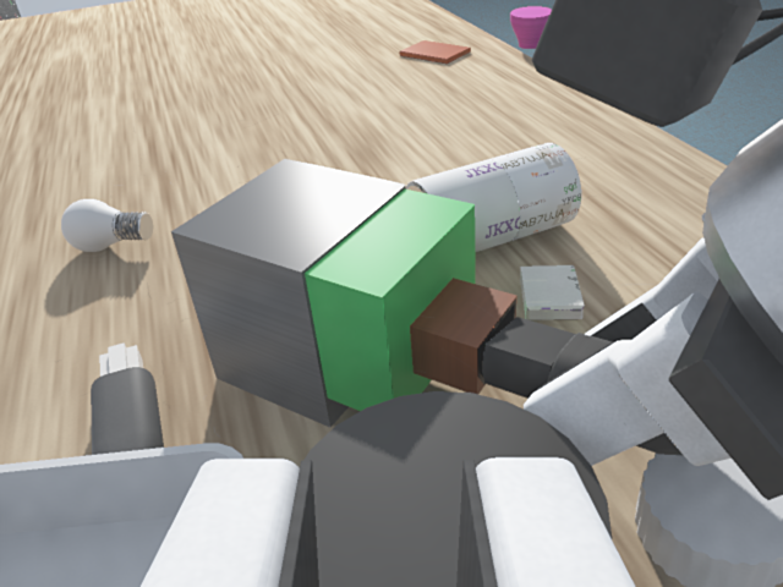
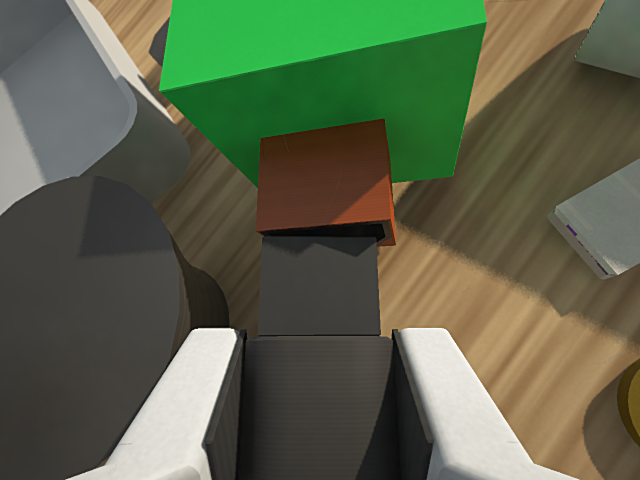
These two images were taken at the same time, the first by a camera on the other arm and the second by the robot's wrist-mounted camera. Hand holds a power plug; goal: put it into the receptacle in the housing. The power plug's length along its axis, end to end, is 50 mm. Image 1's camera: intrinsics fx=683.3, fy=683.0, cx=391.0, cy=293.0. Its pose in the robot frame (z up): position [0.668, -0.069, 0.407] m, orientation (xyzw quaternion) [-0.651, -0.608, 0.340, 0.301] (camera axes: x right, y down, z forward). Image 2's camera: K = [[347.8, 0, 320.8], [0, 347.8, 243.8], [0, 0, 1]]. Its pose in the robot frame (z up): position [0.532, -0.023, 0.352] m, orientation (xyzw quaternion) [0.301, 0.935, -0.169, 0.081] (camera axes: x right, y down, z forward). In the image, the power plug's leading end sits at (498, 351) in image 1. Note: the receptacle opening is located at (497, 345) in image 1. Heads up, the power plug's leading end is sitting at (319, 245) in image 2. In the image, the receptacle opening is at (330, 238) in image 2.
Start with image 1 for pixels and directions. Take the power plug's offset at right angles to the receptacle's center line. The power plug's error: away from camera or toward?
Toward the camera.
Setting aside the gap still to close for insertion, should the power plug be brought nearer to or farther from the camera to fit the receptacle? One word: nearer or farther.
farther
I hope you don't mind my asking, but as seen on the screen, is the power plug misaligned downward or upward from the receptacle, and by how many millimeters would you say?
Downward, 1.5 mm
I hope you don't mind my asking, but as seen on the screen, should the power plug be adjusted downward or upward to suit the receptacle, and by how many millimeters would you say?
Upward, 1.5 mm
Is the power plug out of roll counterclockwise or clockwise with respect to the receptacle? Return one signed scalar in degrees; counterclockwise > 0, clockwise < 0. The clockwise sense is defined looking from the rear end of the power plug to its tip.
-15
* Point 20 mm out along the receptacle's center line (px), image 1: (571, 368)
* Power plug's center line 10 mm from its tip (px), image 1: (534, 363)
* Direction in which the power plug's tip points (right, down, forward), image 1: [-0.85, -0.26, 0.46]
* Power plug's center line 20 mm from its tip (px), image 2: (319, 354)
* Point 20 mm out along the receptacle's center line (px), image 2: (332, 346)
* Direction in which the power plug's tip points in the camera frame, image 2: [0.00, -0.96, 0.28]
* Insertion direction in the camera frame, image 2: [0.00, -0.96, 0.28]
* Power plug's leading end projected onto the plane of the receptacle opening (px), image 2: (319, 239)
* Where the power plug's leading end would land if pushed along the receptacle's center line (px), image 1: (493, 349)
